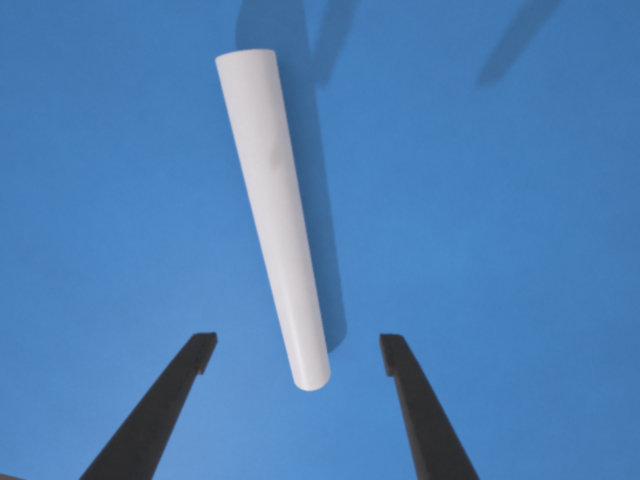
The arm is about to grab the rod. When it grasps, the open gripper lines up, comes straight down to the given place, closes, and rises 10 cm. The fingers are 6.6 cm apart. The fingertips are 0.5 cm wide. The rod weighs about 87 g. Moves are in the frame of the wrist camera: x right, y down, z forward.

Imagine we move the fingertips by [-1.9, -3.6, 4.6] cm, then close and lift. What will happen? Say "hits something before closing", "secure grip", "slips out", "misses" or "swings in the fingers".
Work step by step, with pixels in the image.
Open fingertips: [211, 246] and [328, 246]
Their height above the table: 1.1 cm
Way in: clear.
The fingers overlap it by 1.5 cm from their tips.
Width at the pads: 2.5 cm
Once gripped, the pads press on it about 5° from head-on.
Weight: about 87 g
Center of mass: [286, 251], 0.3 cm horizontally from the middle of where it's gripped
The pads can hold that.
Answer: secure grip

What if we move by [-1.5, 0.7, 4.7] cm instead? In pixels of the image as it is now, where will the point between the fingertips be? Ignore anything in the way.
[278, 322]

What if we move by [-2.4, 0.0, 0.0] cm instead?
[240, 337]

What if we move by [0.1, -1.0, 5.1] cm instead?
[305, 290]

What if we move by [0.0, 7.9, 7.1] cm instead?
[306, 424]
